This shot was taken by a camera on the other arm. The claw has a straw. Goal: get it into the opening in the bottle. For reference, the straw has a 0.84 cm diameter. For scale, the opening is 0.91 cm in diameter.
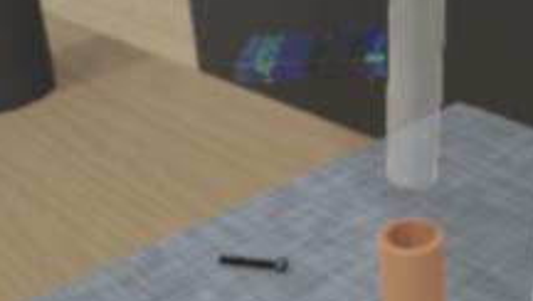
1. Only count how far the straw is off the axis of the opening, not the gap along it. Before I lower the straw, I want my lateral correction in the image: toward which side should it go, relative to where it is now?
The left.

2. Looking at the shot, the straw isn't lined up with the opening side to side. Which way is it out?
Right

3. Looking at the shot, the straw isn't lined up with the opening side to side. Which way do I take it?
Left

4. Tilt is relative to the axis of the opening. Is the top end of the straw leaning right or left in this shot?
Right.

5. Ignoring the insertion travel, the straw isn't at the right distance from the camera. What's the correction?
Bring it closer to the camera.
